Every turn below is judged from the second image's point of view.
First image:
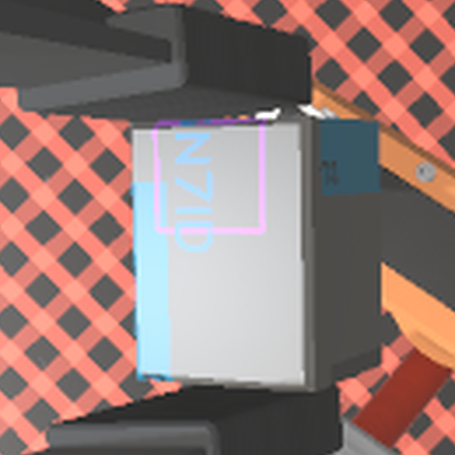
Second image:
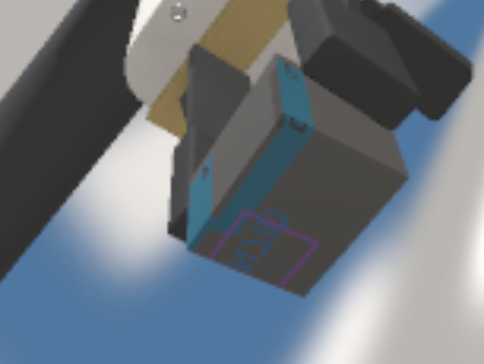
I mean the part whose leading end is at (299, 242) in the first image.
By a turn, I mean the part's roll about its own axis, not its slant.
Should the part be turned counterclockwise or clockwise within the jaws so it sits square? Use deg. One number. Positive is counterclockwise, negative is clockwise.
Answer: -5.2
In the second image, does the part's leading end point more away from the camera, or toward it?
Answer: Toward
